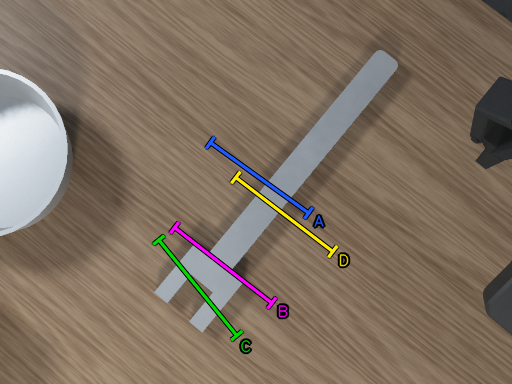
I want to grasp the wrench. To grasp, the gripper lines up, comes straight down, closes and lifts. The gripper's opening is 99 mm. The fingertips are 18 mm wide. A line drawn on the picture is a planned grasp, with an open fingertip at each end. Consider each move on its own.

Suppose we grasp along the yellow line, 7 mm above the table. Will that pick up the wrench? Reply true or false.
true

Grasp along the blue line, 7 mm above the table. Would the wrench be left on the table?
No

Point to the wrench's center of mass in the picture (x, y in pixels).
[276, 194]
